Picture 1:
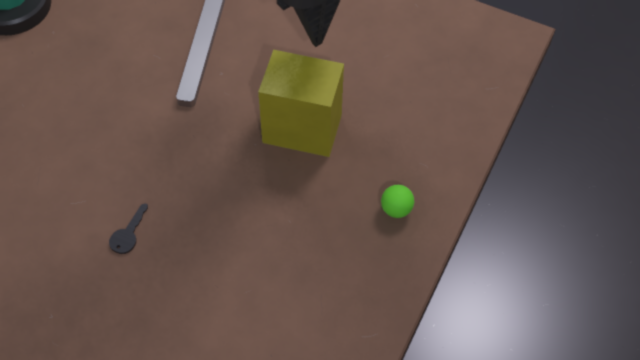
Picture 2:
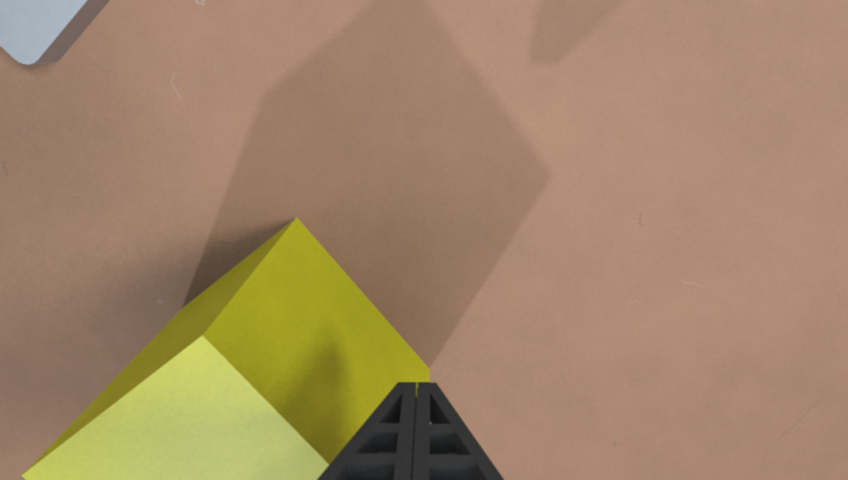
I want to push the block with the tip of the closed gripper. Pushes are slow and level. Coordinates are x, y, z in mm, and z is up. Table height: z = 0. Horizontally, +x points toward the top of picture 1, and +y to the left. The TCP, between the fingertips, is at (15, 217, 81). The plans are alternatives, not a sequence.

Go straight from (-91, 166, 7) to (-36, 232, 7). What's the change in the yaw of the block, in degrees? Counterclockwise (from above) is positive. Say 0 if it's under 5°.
-20

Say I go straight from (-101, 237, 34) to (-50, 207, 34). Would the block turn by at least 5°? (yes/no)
yes

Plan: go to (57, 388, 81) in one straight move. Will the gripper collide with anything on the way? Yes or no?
No
